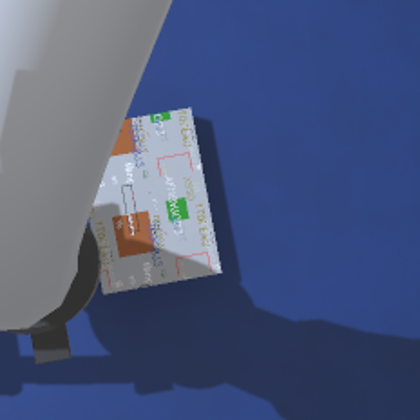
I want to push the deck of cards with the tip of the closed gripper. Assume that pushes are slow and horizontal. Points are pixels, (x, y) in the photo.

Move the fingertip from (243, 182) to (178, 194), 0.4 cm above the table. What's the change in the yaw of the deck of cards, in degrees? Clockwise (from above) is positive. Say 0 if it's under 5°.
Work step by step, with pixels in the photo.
In the photo, it goes mostly left.
The center of mass is at (146, 202).
The push's line passes through the center of mass.
Pushing left, through the center of mass, slides it with almost no turn.
Answer: 0
